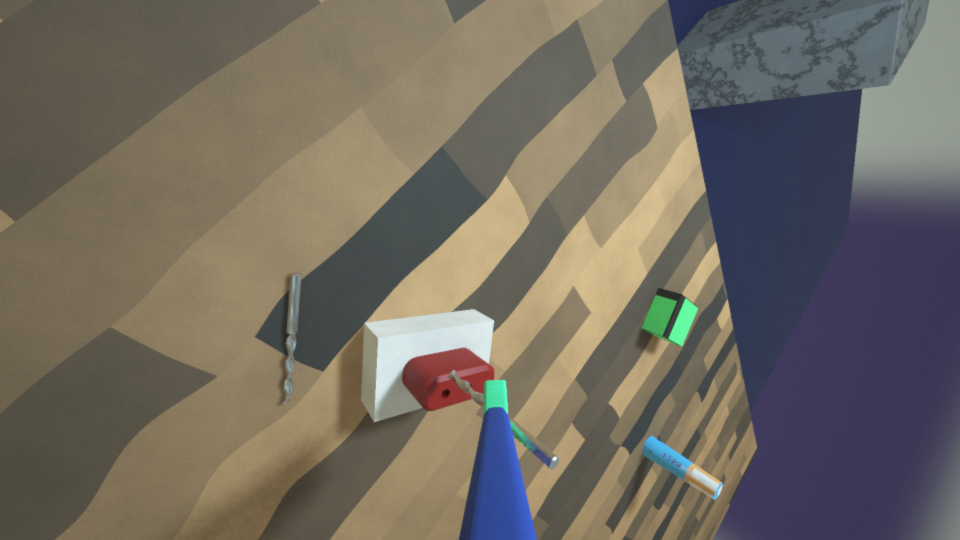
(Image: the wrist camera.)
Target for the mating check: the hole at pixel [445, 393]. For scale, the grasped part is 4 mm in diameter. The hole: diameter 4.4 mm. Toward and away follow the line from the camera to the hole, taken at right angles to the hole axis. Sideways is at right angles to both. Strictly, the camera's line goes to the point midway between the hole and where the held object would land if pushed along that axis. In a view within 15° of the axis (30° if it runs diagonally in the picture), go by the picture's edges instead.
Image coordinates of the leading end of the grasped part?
[451, 374]
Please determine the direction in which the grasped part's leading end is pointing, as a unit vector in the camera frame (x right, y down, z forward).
[-0.59, -0.22, 0.78]
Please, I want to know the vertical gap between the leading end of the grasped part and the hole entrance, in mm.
4.9
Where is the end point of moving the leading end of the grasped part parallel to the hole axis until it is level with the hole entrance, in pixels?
[445, 368]
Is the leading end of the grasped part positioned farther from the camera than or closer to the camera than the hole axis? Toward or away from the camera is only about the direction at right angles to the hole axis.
closer
